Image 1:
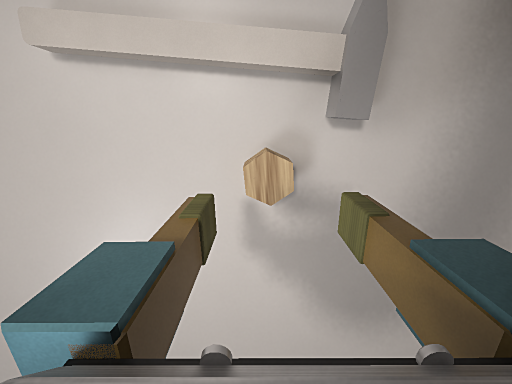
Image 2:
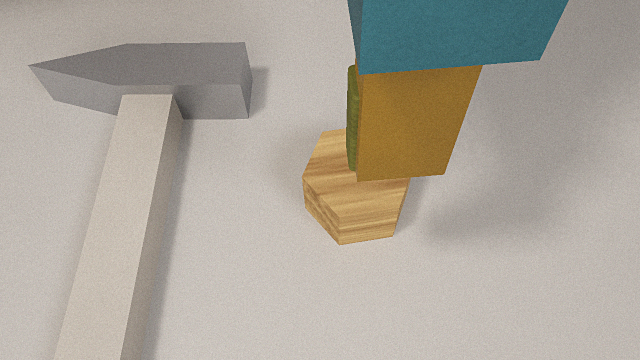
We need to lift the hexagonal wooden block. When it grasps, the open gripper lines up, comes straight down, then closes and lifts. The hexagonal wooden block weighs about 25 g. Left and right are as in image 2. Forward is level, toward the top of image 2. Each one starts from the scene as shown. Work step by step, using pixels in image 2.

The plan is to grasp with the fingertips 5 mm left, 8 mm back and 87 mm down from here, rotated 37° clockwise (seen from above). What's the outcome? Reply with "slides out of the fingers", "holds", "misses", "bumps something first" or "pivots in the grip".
Open fingertips: (308, 266) and (388, 147)
Their height above the table: 9 mm
Way in: clear.
The fingers overlap it by 19 mm from their tips.
Width at the pads: 46 mm
Once gripped, the pads press on it head-on.
Weight: about 25 g
Center of mass: (357, 184), 1 mm horizontally from the middle of where it's gripped
The pads can hold that.
Answer: holds

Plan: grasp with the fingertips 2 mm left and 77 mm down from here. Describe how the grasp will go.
Open fingertips: (349, 111) and (368, 248)
Their height above the table: 20 mm
Way in: clear.
The fingers overlap it by 9 mm from their tips.
Width at the pads: 42 mm
Once gripped, the pads press on it head-on.
Weight: about 25 g
Center of mass: (357, 184), 1 mm horizontally from the middle of where it's gripped
The pads can hold that.
Answer: It's held firmly, and lifts cleanly.

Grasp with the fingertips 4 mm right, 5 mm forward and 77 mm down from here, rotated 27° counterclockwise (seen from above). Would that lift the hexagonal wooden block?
Open fingertips: (329, 112) and (420, 224)
Their height above the table: 19 mm
Way in: clear.
The fingers overlap it by 9 mm from their tips.
Width at the pads: 46 mm
Once gripped, the pads press on it about 10° from head-on.
Weight: about 25 g
Center of mass: (357, 184), 9 mm horizontally from the middle of where it's gripped
The pads can hold that.
Answer: Yes

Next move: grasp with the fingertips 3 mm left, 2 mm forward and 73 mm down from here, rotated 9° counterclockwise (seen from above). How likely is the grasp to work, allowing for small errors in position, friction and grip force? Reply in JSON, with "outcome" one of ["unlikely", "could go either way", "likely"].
Open fingertips: (335, 105) and (379, 239)
Their height above the table: 23 mm
Way in: clear.
The fingers overlap it by 5 mm from their tips.
Width at the pads: 42 mm
Once gripped, the pads press on it head-on.
Weight: about 25 g
Center of mass: (357, 184), 1 mm horizontally from the middle of where it's gripped
The pads can hold that.
Answer: {"outcome": "likely"}

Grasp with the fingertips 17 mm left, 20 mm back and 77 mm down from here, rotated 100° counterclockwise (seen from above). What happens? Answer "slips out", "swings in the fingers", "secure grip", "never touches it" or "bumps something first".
Open fingertips: (241, 239) and (402, 200)
Their height above the table: 19 mm
Way in: a finger hits the hexagonal wooden block at (414, 160).
Answer: bumps something first

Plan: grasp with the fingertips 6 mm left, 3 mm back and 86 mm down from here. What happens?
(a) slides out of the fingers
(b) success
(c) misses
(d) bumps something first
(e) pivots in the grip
Open fingertips: (341, 130) and (358, 266)
Their height above the table: 10 mm
Way in: clear.
The fingers overlap it by 18 mm from their tips.
Width at the pads: 42 mm
Once gripped, the pads press on it head-on.
Weight: about 25 g
Center of mass: (357, 184), 4 mm horizontally from the middle of where it's gripped
The pads can hold that.
Answer: b
